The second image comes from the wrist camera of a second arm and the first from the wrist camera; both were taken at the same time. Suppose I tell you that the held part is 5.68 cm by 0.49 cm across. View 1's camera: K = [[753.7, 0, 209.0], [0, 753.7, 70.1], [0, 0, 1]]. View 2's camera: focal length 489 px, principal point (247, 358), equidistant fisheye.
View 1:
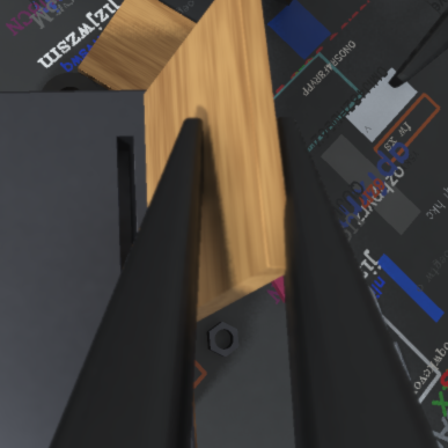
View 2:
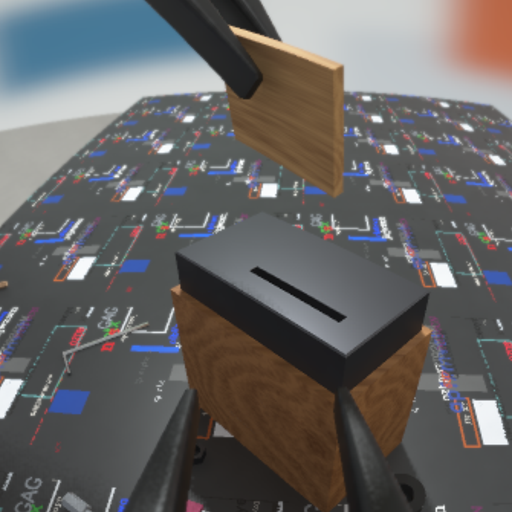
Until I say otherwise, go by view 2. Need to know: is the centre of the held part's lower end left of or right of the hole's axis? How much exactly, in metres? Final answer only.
Left, 0.0040 m
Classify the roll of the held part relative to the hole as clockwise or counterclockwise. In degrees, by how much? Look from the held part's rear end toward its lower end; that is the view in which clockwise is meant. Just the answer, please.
Clockwise, 3°
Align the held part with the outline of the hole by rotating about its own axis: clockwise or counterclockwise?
Counterclockwise
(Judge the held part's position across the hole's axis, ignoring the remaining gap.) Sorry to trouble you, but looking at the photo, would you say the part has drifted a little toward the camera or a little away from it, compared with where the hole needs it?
away
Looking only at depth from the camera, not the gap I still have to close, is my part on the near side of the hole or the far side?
It's on the far side.
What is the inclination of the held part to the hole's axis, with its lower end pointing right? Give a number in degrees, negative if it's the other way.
3
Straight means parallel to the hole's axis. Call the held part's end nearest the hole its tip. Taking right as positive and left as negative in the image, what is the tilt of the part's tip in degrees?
3°
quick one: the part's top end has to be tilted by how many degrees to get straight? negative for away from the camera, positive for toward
-17°
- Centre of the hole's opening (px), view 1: (128, 226)
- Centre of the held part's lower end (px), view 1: (157, 205)
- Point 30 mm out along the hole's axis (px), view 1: (136, 211)
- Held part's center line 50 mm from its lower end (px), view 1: (256, 111)
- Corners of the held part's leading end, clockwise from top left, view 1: (143, 94), (162, 97), (172, 334), (150, 334)
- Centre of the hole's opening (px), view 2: (295, 292)
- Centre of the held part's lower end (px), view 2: (285, 162)
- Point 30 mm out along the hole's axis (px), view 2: (295, 235)
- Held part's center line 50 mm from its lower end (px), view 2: (273, 49)
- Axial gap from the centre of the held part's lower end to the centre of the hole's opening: 0.0626 m
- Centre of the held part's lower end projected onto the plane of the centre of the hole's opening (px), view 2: (286, 290)
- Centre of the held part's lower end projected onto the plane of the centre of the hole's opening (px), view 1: (134, 238)
